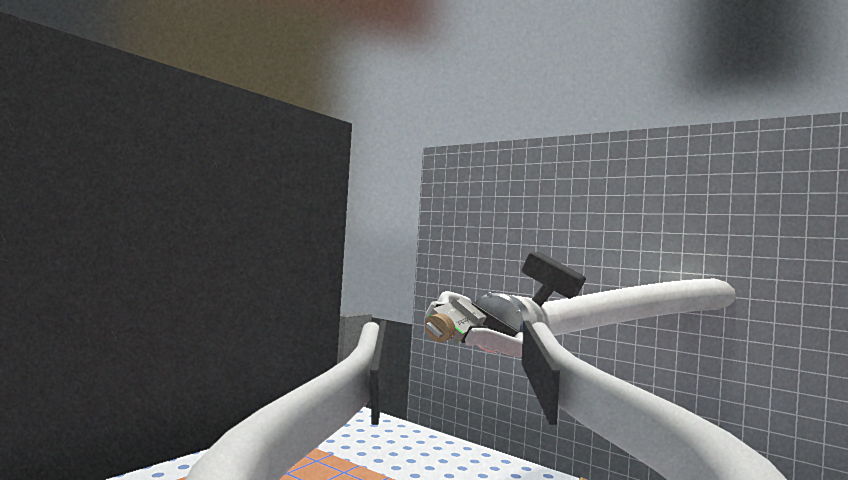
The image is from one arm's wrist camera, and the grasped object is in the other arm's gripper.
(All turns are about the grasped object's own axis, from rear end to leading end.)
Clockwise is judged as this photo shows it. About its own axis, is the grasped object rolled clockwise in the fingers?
Yes
